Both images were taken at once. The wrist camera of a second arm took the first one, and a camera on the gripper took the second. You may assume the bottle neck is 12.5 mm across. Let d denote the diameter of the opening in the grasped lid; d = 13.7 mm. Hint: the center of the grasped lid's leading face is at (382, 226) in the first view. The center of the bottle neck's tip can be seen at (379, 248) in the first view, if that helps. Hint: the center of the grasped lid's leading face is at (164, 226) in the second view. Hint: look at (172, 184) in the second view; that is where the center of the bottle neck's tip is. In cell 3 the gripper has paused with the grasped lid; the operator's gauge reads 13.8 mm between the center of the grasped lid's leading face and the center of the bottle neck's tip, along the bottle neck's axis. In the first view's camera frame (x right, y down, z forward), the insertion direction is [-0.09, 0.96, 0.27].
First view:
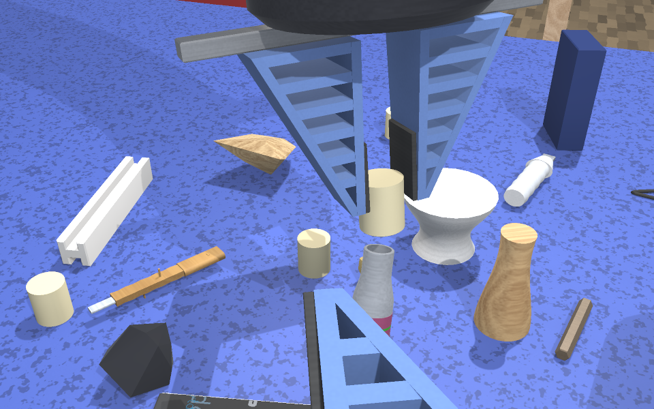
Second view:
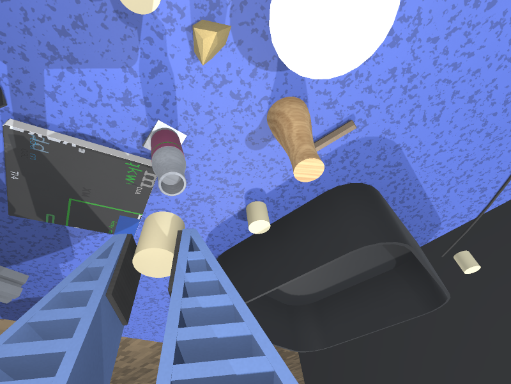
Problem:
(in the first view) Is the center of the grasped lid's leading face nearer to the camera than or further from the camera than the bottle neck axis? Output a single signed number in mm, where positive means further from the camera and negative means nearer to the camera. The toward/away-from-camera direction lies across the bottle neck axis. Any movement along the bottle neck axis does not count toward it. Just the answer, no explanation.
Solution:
-14
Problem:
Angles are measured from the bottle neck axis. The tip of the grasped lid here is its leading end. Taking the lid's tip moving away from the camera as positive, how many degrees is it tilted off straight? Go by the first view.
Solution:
12°
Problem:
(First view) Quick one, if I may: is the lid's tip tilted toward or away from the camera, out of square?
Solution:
Away
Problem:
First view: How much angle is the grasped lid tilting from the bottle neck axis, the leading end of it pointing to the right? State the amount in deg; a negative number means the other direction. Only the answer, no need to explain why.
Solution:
8
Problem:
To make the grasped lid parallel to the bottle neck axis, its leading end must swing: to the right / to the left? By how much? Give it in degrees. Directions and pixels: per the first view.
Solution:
8° left
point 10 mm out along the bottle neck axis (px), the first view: (382, 225)
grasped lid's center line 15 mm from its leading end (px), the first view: (380, 190)
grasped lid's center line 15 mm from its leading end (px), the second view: (158, 252)
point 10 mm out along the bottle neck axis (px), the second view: (174, 195)
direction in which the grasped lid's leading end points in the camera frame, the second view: [-0.08, -0.60, 0.80]
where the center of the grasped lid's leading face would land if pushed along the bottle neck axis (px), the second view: (163, 209)
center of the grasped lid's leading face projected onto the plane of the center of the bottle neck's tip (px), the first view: (377, 260)
